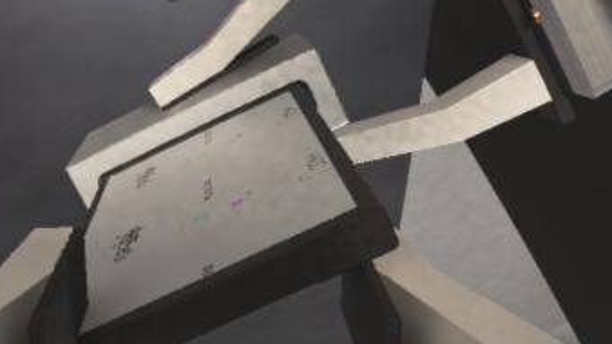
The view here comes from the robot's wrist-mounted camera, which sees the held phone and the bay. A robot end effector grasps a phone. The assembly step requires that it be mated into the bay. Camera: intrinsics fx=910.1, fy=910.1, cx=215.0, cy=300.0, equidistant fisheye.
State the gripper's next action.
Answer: It's lined up and straight, so push it straight in.
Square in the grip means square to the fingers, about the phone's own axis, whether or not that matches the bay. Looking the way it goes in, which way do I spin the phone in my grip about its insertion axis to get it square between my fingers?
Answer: Clockwise
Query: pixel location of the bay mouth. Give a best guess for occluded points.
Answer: (206, 144)
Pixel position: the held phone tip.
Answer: (204, 141)
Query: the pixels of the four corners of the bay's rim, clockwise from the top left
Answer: (93, 177), (304, 76), (321, 112), (111, 211)
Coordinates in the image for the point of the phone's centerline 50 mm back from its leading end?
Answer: (203, 184)
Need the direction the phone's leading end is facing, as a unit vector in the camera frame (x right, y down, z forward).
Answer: [-0.01, -0.37, 0.93]
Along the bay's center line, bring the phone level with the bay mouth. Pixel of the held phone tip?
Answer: (204, 140)
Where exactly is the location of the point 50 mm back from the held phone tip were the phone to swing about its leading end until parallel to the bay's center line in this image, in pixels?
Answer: (202, 184)
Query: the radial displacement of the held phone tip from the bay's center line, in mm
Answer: 1.2 mm
